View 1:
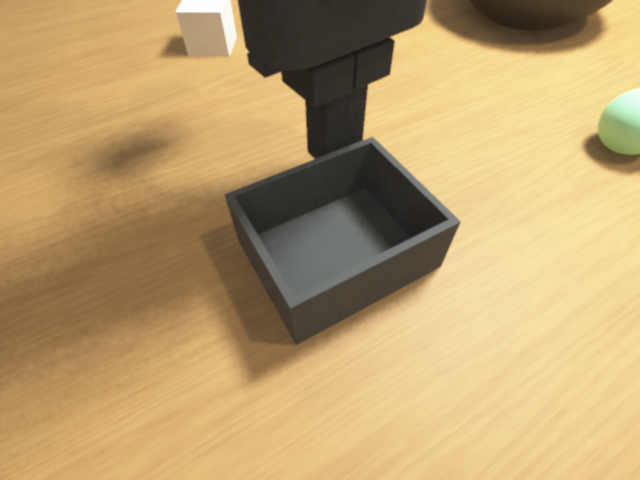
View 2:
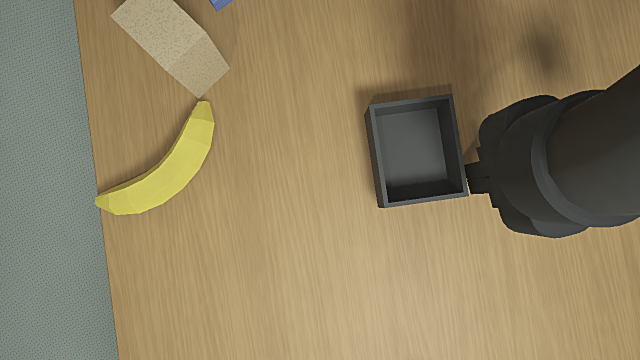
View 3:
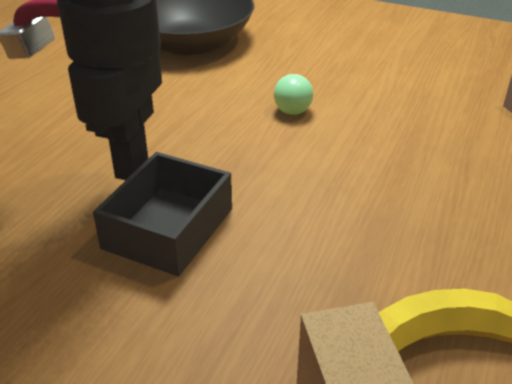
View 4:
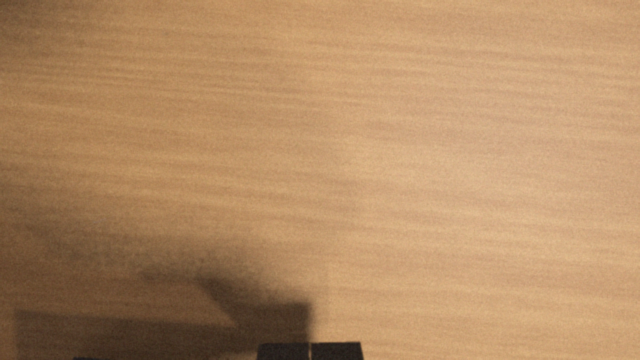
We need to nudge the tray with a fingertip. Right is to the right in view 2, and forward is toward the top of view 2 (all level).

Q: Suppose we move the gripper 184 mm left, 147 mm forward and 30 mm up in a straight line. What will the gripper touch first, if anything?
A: The tray
